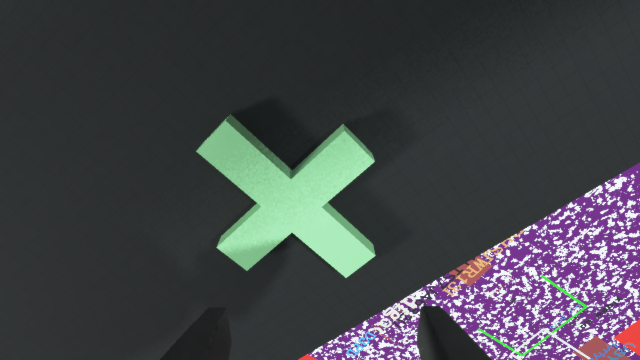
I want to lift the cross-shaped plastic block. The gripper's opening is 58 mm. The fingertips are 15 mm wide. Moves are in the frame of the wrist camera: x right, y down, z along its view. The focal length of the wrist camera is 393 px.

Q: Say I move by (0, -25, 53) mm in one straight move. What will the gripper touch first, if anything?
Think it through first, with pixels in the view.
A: Path of the gripper's tip: (323, 324) to (322, 224)
Height above the table: 87 mm to 28 mm
Nothing is in the way.
Answer: Nothing
